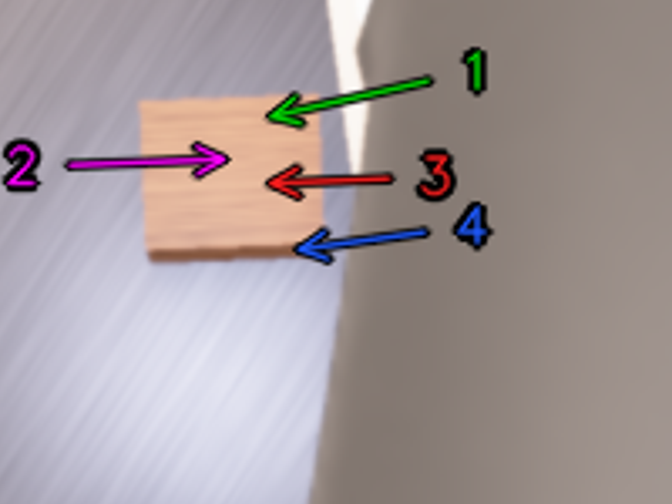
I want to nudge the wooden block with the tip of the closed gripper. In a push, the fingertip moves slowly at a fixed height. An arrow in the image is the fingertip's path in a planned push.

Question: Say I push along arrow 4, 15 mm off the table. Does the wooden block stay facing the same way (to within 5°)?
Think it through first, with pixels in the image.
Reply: The push goes from [425, 232] to [299, 249].
In the image, it goes mostly left.
The center of mass is at [231, 182].
The push's line passes below the center of mass.
Pushing left, below the center of mass, turns it clockwise.
Answer: No
